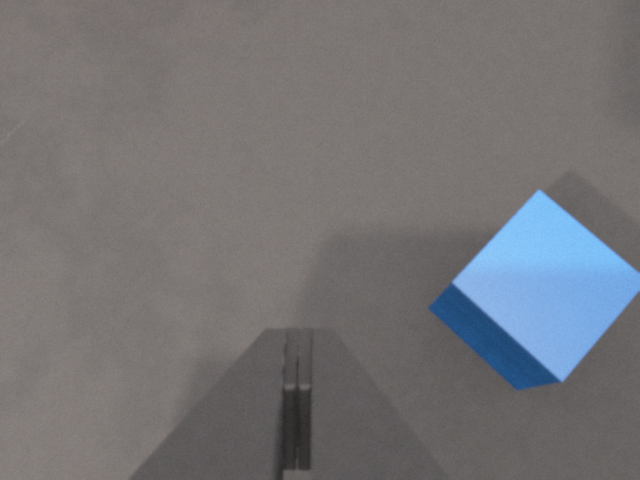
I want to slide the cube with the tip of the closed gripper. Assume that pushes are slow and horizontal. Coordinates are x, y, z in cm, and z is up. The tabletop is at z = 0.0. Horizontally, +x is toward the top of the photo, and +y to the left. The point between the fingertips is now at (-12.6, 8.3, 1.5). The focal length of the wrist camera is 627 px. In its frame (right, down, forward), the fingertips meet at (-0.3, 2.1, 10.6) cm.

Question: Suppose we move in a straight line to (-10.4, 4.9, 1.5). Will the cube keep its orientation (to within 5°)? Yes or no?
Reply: No

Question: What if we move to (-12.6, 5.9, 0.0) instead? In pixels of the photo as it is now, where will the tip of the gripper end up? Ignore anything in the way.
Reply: (421, 373)
